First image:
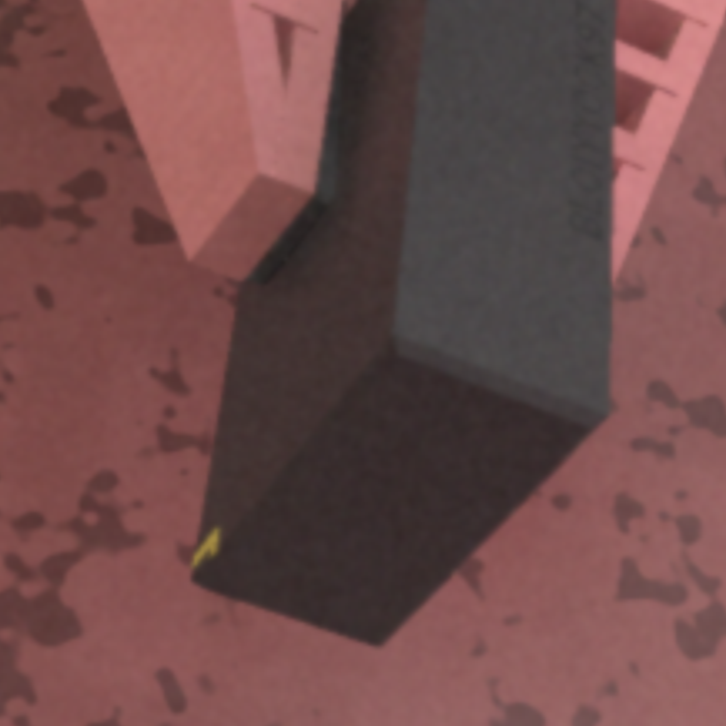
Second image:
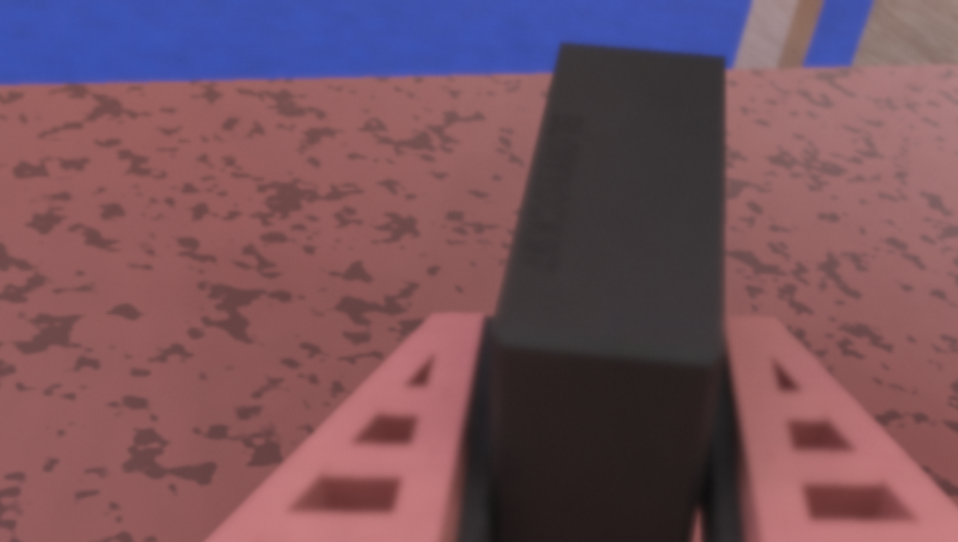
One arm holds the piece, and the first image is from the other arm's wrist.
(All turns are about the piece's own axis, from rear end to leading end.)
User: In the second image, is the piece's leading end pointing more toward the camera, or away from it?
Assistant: Away
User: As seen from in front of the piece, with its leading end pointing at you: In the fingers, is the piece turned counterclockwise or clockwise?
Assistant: Counterclockwise
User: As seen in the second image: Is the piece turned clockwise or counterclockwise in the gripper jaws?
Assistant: Clockwise
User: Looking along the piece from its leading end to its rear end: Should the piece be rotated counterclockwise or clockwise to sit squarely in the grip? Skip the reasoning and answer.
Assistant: Clockwise
